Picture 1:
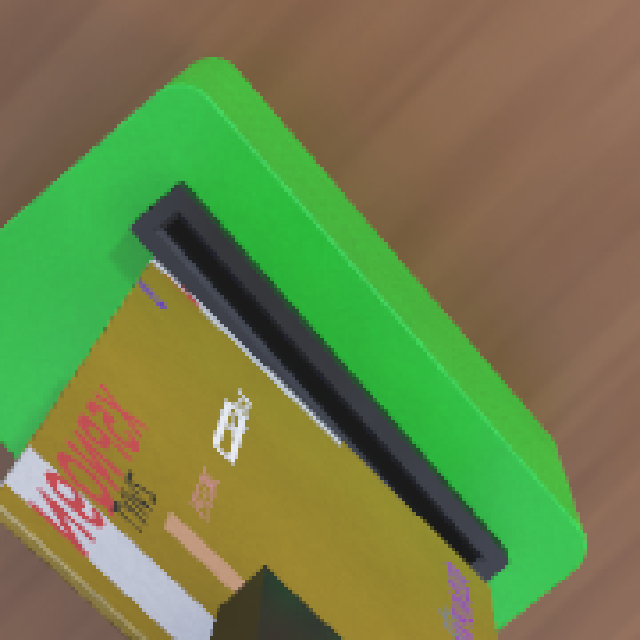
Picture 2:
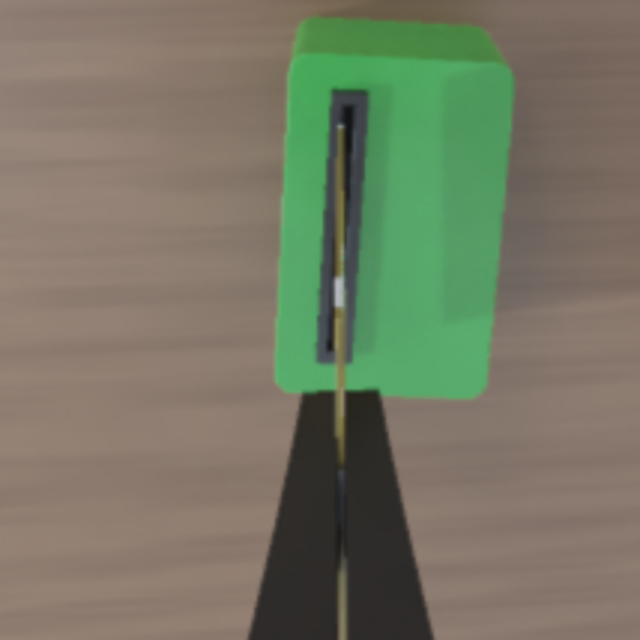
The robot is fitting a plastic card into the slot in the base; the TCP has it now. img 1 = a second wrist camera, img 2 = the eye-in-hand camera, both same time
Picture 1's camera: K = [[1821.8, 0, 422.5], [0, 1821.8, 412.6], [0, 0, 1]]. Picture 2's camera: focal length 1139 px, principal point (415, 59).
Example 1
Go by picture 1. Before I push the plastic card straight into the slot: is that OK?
No. Turn the plastic card 4° clockwise, as seen from its rear end. Then push it straight in.
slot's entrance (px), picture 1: (325, 400)
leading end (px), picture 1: (323, 428)
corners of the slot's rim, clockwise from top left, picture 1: (163, 231), (177, 218), (478, 559), (464, 571)
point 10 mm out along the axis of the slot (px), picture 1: (322, 422)
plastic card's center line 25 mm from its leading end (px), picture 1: (315, 496)
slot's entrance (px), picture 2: (341, 232)
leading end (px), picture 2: (341, 253)
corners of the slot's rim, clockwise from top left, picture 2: (343, 107), (355, 107), (339, 352), (329, 351)
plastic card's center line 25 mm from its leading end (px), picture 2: (341, 307)
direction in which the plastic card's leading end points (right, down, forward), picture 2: [-0.06, -0.22, 0.97]
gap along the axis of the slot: 12 mm
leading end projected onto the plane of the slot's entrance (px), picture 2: (341, 231)
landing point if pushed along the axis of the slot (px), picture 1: (326, 401)
